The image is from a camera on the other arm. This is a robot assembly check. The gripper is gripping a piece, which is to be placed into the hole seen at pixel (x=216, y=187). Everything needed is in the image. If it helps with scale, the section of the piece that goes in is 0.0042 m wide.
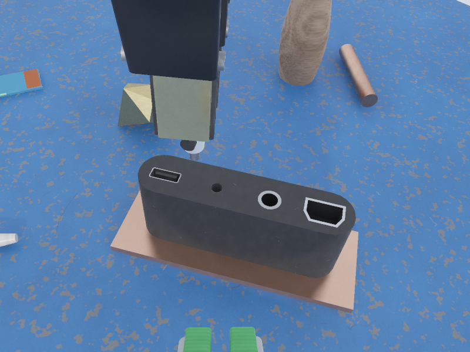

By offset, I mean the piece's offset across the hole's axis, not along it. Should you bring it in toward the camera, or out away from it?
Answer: Out away from it

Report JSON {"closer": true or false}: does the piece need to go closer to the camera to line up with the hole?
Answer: {"closer": false}

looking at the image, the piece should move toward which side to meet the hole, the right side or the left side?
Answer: the right side
